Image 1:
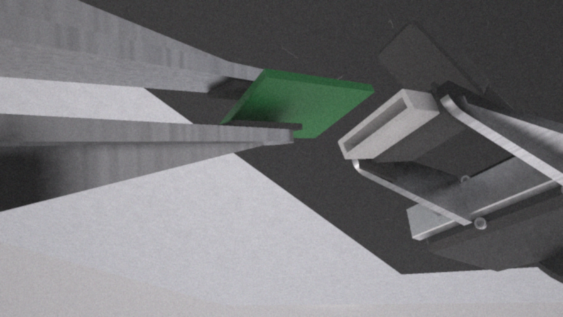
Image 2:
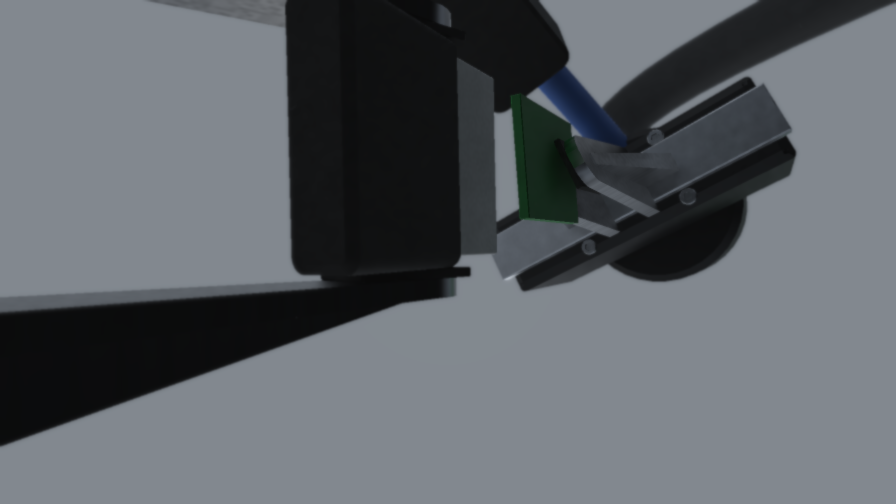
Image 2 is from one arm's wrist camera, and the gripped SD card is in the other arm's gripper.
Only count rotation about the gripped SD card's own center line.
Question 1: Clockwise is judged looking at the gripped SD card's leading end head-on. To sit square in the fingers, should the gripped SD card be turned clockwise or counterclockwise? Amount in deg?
22° counterclockwise
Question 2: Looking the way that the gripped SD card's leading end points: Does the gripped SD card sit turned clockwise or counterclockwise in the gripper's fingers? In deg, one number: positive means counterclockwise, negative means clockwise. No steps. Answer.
22
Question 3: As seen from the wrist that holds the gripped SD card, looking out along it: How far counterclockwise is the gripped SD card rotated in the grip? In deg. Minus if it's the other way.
22
